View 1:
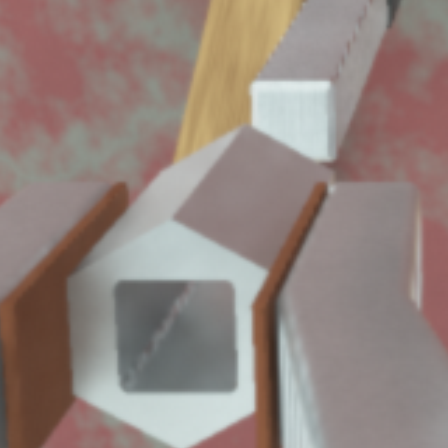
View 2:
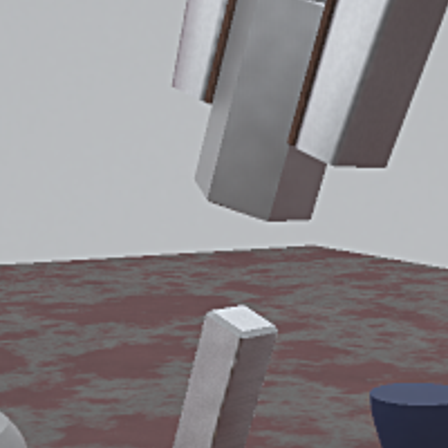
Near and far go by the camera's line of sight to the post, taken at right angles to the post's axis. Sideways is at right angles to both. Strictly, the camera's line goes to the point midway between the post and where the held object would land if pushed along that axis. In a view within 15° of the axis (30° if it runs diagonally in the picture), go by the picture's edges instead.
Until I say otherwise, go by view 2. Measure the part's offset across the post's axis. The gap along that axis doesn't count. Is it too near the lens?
Yes
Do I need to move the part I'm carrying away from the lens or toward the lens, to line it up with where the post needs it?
I need to move it away from the lens.
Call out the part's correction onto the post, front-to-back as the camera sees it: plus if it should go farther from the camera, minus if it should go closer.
+2 mm
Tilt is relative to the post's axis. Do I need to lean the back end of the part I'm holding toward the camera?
Yes.
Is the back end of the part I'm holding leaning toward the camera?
No.
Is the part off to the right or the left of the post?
It's off to the left.
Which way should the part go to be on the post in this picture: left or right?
right
